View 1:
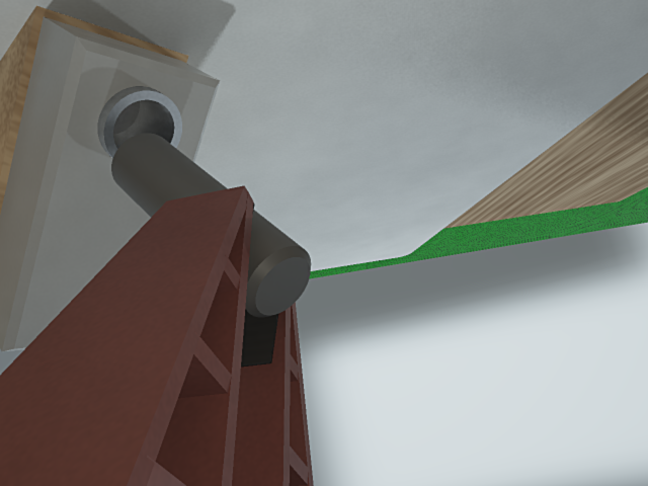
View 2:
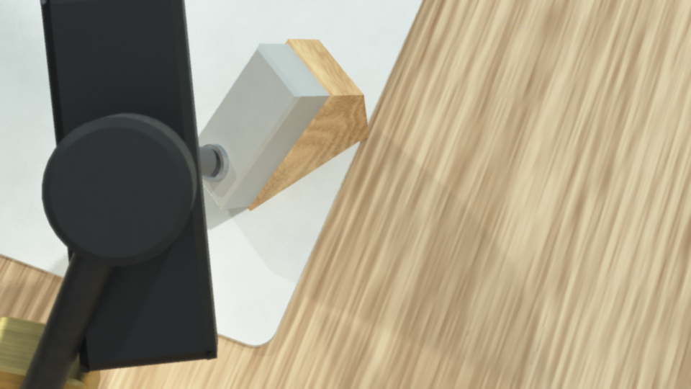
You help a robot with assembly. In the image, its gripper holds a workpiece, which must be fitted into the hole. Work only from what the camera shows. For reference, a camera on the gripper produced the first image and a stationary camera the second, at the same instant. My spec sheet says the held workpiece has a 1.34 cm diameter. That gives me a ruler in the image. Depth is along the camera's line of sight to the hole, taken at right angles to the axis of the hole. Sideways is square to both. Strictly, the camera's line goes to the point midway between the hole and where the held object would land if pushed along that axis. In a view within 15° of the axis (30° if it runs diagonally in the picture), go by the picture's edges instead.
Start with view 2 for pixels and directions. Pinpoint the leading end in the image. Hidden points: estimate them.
[207, 161]
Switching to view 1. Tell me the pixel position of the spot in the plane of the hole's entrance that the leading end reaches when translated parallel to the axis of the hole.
[126, 149]
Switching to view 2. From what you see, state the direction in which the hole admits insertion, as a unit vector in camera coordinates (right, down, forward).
[0.63, -0.07, 0.77]
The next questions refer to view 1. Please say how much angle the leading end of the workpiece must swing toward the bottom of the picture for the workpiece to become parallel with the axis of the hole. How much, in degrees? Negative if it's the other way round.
1
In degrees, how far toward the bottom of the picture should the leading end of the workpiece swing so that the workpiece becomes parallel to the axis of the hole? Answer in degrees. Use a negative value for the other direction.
1
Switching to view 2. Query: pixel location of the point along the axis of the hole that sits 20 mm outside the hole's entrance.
[178, 165]
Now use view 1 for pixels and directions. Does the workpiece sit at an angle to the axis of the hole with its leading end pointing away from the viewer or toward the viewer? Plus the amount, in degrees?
4 deg toward
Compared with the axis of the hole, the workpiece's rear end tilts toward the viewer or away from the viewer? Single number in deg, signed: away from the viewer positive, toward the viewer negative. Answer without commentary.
4
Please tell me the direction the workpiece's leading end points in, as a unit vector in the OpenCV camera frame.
[-0.66, -0.49, 0.57]
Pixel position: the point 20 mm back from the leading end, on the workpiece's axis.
[190, 205]
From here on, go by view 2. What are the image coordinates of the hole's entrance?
[210, 163]
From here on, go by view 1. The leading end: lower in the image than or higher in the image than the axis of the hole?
Lower
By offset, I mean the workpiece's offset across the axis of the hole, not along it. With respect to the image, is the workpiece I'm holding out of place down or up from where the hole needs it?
down
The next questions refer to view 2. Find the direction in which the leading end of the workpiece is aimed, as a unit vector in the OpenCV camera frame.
[0.64, -0.01, 0.77]
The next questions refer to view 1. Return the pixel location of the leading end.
[140, 161]
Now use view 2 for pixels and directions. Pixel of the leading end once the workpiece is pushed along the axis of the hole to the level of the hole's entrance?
[218, 160]
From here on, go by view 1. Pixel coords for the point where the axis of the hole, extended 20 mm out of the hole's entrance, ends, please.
[190, 165]
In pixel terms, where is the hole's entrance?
[144, 131]
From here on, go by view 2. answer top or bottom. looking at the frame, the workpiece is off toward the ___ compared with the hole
top
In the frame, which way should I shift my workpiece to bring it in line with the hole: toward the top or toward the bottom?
bottom
